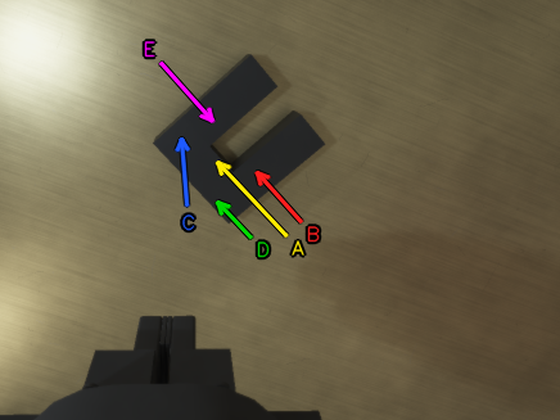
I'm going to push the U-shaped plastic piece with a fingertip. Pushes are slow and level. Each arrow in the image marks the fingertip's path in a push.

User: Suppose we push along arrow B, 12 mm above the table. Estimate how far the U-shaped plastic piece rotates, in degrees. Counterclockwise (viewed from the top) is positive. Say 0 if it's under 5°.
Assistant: 0
